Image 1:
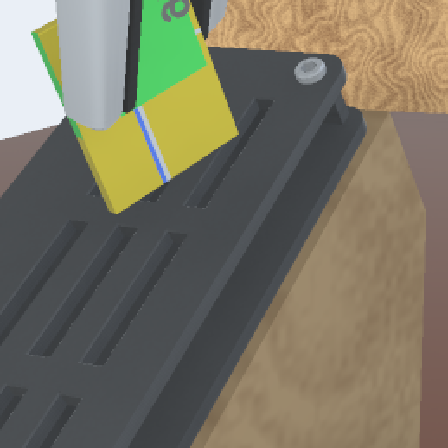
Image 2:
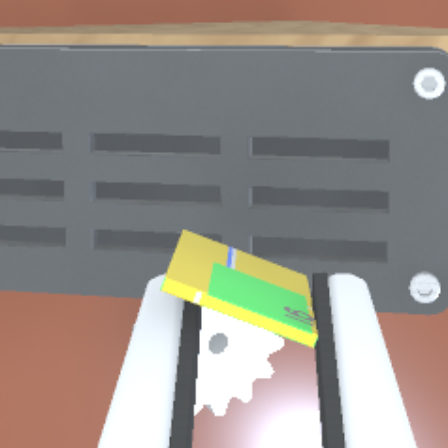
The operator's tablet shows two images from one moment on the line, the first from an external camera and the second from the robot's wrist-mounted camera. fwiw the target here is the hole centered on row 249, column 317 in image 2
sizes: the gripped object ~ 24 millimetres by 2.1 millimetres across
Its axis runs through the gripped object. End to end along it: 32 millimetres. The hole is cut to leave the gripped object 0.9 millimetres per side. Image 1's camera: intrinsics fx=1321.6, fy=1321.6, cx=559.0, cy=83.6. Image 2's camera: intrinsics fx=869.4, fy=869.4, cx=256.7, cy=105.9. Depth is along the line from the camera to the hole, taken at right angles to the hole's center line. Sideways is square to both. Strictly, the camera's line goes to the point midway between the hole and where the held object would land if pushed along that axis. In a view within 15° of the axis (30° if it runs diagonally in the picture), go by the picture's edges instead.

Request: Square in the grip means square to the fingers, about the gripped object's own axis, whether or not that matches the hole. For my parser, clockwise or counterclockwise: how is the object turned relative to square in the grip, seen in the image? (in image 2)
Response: clockwise
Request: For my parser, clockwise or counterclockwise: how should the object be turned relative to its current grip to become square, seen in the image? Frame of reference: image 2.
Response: counterclockwise
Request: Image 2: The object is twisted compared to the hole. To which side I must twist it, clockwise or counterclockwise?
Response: Counterclockwise
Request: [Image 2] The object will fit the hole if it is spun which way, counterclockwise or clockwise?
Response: counterclockwise
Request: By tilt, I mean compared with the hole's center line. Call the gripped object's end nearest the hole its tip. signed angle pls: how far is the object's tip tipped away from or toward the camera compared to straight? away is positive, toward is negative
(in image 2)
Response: +7°
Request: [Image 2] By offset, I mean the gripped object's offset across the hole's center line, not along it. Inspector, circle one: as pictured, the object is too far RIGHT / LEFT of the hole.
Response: Left
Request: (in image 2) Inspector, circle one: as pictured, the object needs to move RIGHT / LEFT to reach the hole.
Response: Right
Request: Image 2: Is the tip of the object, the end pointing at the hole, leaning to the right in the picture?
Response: No
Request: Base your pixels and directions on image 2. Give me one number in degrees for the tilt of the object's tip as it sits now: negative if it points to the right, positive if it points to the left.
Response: +8°
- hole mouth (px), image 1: (230, 149)
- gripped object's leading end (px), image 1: (176, 172)
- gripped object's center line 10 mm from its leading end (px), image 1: (155, 119)
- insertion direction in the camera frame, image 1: [0.18, 0.74, 0.65]
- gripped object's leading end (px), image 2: (243, 257)
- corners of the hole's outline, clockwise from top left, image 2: (249, 236), (386, 242), (386, 263), (249, 256)
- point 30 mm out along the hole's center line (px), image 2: (297, 306)
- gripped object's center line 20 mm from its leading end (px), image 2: (241, 289)
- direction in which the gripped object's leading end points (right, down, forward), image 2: [0.00, -0.08, 1.00]
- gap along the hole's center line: 7.6 mm
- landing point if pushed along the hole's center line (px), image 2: (250, 245)
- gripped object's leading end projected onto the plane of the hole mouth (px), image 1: (193, 205)
